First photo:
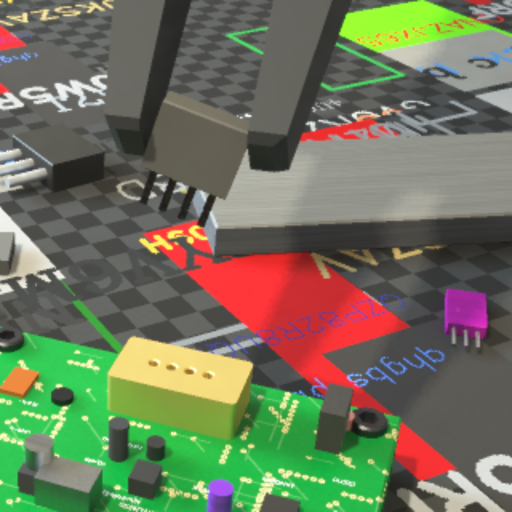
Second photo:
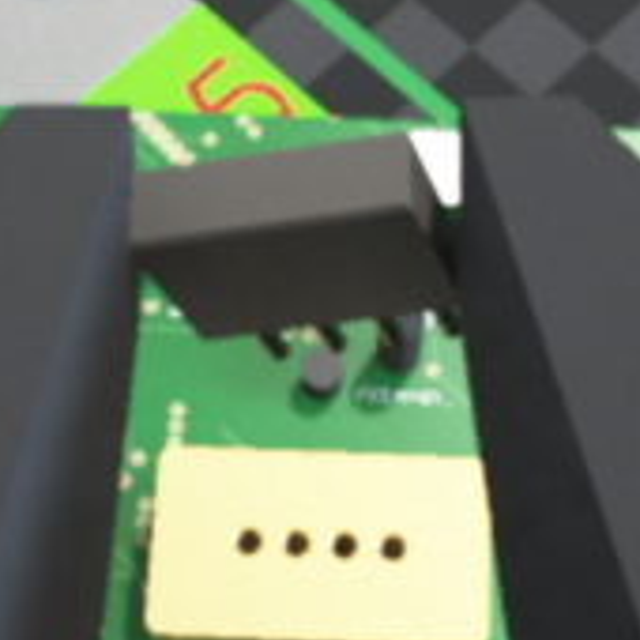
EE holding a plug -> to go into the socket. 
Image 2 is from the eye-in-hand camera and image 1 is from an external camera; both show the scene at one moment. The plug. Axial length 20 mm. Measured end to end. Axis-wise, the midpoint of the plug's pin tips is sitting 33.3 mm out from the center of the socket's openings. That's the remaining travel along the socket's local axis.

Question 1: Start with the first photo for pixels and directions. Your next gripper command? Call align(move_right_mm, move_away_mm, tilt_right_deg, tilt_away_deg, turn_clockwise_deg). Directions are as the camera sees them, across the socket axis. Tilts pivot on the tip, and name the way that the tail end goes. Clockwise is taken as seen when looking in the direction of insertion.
align(3.0, 1.5, -15, 4, 4)
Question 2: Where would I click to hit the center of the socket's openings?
(180, 368)
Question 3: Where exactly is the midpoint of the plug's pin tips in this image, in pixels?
(171, 213)
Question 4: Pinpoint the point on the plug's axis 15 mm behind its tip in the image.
(200, 138)
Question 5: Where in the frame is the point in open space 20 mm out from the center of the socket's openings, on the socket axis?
(186, 277)
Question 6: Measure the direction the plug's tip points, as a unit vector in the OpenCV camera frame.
[-0.22, 0.77, 0.59]
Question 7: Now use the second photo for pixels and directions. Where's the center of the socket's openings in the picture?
(320, 544)
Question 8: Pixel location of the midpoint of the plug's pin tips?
(365, 339)
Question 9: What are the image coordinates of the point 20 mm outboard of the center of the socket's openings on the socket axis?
(320, 451)
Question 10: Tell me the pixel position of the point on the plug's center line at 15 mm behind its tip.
(293, 231)
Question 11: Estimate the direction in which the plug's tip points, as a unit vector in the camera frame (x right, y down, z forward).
[0.27, 0.48, 0.83]
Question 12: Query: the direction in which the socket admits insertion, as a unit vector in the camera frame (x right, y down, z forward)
[0.00, 0.49, 0.87]
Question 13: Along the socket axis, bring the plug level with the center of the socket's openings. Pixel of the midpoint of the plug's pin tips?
(355, 515)
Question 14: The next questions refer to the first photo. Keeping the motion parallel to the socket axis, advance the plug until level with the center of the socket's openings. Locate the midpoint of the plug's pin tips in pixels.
(164, 372)
